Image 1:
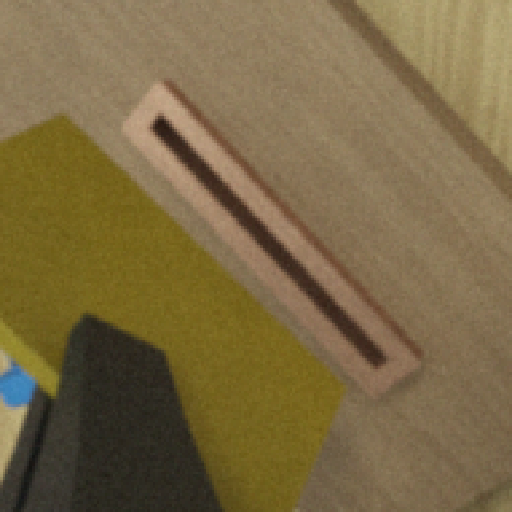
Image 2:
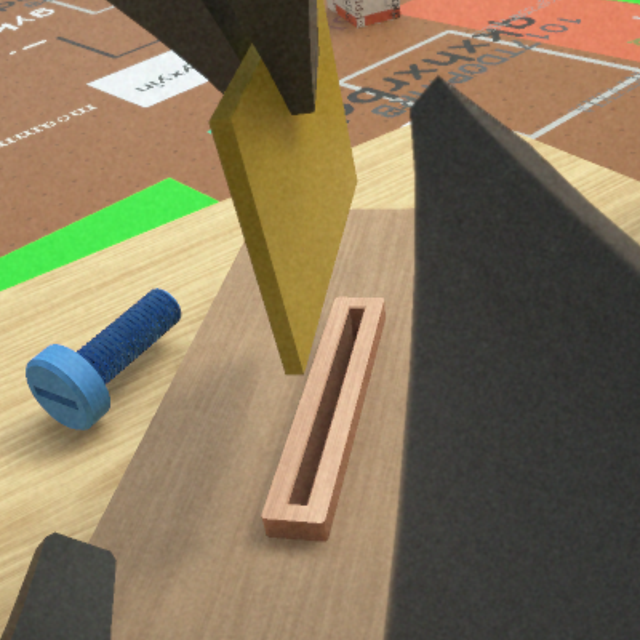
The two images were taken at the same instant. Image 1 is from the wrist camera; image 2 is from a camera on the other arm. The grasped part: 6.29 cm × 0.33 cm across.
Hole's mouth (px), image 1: [269, 245]
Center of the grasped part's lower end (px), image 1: [202, 258]
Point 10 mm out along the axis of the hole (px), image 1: [254, 259]
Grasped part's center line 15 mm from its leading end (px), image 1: [167, 295]
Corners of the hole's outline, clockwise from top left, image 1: [160, 114], [389, 360], [375, 371], [148, 128]
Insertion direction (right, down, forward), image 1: [0.37, -0.41, 0.84]
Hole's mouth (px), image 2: [330, 393]
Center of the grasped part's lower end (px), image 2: [326, 266]
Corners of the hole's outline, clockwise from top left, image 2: [349, 307], [364, 307], [306, 504], [287, 502]
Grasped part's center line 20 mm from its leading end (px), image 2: [304, 173]
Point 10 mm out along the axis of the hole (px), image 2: [325, 355]
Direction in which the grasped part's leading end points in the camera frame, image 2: [0.21, 0.70, 0.68]
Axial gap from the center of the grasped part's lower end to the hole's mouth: 27 mm
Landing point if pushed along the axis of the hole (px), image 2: [340, 376]
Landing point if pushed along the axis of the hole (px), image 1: [252, 218]

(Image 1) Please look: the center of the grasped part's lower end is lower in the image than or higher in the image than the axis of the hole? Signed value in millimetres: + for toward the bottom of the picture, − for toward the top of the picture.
-5

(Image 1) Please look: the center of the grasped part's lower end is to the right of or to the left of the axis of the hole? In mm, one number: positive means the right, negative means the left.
-4

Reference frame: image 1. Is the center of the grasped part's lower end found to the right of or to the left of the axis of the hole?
Left

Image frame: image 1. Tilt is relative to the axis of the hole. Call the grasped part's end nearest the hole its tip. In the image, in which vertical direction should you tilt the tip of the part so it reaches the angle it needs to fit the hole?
Down

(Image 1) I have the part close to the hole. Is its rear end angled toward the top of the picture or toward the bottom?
Bottom

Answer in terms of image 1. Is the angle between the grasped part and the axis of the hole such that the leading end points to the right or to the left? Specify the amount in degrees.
0°

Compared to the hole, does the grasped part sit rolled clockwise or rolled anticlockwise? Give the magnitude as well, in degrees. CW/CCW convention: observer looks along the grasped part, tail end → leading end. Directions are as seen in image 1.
1° anticlockwise

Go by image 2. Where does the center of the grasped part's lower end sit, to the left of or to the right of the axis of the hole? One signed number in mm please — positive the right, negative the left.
3

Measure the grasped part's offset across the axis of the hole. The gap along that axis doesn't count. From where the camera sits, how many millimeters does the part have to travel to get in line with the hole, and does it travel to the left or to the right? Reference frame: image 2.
3 mm, to the left
